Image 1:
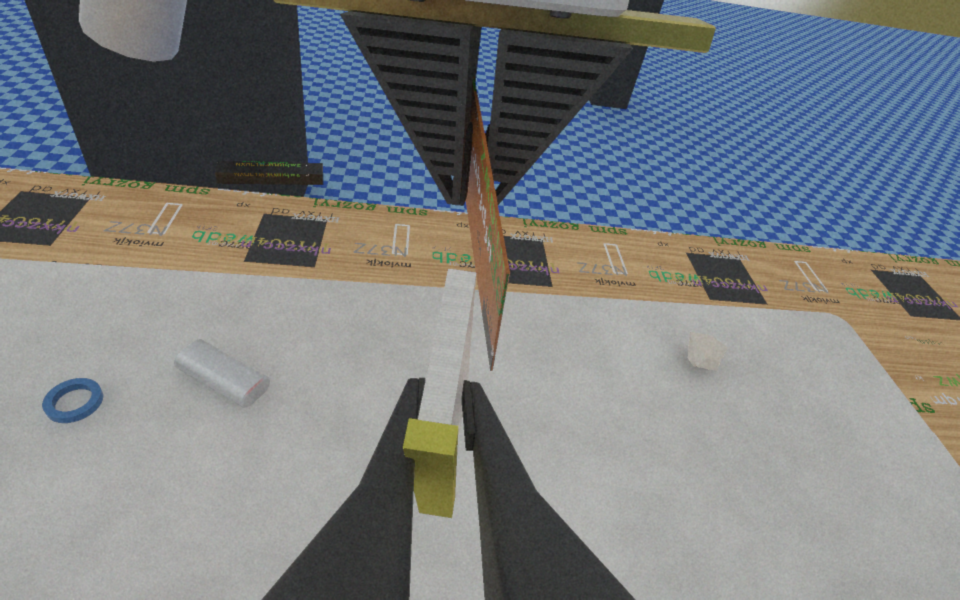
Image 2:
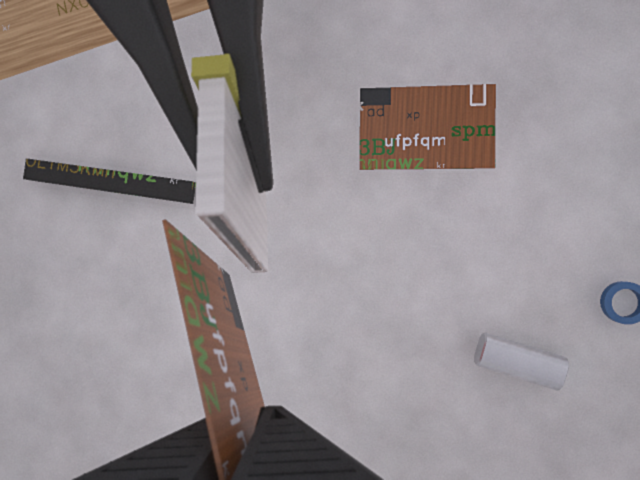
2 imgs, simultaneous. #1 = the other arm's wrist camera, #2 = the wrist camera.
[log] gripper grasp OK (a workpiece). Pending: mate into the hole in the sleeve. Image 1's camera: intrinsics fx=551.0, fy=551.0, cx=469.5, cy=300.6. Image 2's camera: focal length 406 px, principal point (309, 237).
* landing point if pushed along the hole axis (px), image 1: (498, 332)
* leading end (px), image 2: (203, 253)
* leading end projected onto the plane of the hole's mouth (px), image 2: (203, 250)

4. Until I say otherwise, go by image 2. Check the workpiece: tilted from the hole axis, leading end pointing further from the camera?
yes

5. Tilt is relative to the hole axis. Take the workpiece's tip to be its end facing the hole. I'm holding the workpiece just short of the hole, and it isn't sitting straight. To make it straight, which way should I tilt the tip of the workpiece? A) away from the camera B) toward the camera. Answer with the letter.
B
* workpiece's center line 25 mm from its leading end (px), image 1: (486, 252)
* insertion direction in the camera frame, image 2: [-0.06, -0.95, 0.30]
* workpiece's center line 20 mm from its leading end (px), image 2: (220, 321)
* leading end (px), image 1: (498, 330)

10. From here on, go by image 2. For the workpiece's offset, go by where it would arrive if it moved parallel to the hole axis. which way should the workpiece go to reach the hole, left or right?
right

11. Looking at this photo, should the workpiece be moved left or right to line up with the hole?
It should be moved right.
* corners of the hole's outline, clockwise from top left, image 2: (206, 217), (217, 216), (262, 271), (255, 272)
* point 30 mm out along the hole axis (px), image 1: (475, 243)
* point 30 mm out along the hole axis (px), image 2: (241, 359)
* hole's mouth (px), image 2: (240, 250)

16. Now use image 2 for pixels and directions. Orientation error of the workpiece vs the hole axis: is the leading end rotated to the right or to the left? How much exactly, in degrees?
14 degrees left

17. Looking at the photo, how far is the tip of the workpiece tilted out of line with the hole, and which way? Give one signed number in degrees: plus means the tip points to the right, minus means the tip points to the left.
-14°

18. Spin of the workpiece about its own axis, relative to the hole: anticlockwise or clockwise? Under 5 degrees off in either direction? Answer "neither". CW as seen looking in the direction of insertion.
neither
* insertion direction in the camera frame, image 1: [-0.14, 0.84, -0.52]
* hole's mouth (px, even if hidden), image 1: (460, 332)

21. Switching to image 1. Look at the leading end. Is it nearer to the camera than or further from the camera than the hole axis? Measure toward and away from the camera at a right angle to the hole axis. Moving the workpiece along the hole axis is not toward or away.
nearer

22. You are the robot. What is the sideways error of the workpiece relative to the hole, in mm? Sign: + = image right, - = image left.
+9.9 mm
